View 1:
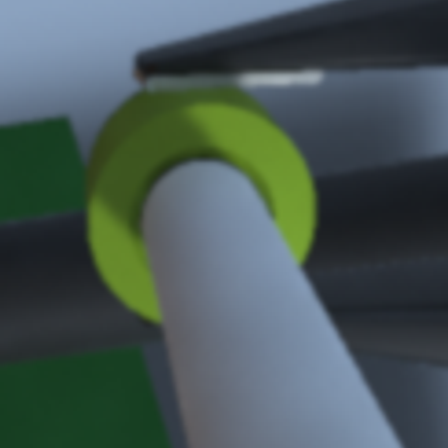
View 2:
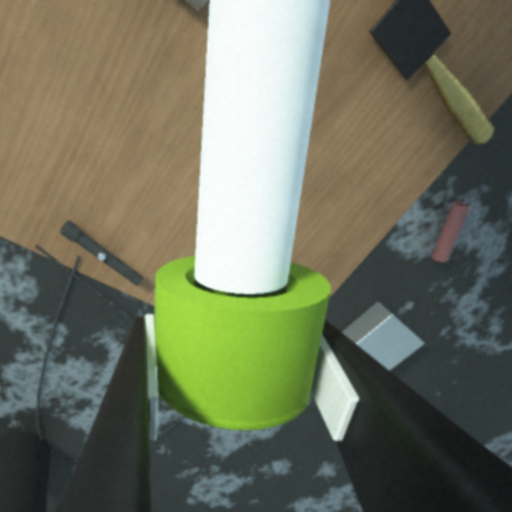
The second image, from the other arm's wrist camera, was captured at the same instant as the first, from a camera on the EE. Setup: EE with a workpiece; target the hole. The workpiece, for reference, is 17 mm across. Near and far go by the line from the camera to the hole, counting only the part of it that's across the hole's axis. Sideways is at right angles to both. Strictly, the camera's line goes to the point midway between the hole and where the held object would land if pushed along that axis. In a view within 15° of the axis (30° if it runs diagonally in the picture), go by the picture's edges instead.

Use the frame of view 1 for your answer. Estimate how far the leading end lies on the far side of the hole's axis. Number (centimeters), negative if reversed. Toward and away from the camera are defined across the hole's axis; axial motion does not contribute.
0.00

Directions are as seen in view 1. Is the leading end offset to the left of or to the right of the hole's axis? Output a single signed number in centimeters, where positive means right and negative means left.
0.00
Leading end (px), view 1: (201,221)
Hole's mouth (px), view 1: (201,221)
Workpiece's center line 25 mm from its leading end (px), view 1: (223,278)
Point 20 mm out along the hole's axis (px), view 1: (218,265)
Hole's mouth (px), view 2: (240,277)
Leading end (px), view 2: (240,276)
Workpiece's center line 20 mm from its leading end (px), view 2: (251,164)
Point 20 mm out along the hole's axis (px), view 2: (251,165)
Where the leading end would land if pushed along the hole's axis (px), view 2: (240,277)
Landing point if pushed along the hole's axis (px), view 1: (201,221)

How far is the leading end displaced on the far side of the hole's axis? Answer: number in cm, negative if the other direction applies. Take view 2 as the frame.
0.00
